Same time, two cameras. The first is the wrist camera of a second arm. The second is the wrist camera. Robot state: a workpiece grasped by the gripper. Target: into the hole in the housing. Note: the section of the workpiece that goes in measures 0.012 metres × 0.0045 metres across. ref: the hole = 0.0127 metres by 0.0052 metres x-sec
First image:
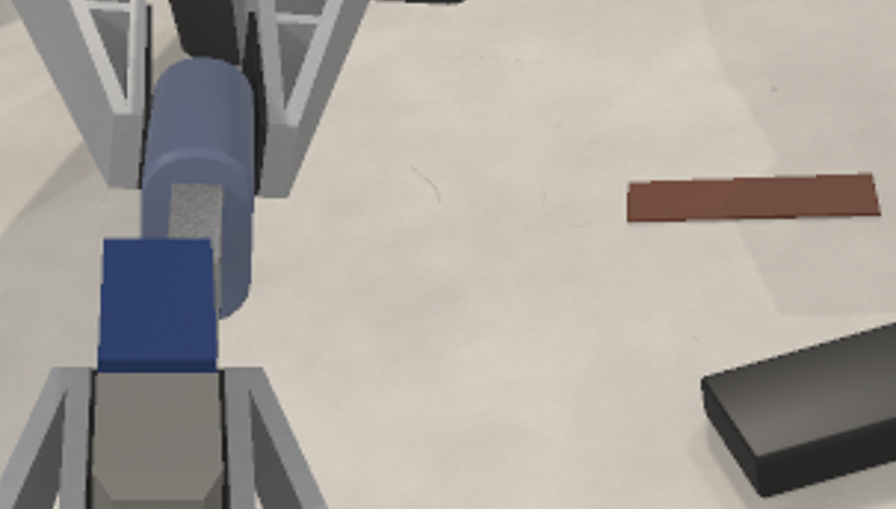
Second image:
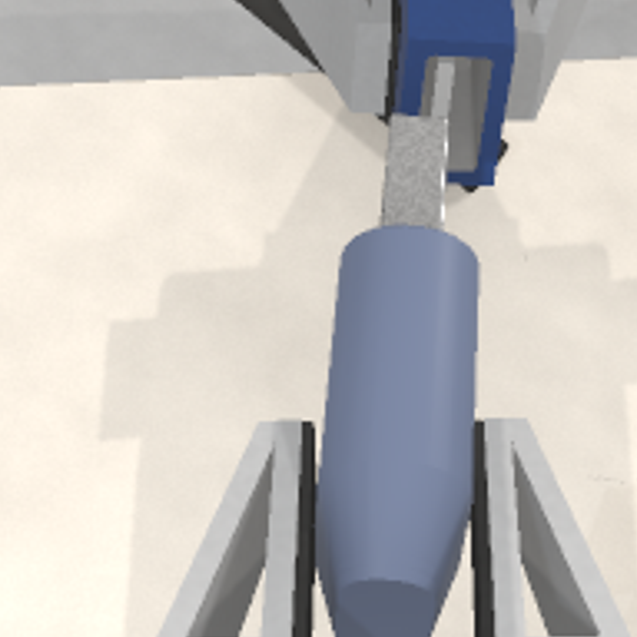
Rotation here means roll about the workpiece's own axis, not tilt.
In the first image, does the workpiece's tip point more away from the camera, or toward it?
toward

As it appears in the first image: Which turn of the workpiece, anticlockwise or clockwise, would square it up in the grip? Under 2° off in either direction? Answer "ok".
clockwise

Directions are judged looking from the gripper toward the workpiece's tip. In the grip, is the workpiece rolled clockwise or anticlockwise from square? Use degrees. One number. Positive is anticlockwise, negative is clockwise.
-4

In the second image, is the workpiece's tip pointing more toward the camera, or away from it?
away

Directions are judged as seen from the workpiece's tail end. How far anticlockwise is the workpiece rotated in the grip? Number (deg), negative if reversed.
-4
